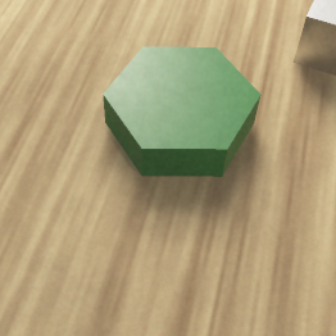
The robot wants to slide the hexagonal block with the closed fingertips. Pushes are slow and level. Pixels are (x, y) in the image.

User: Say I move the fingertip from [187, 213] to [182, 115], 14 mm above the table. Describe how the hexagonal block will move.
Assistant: It slides along with almost no turn.
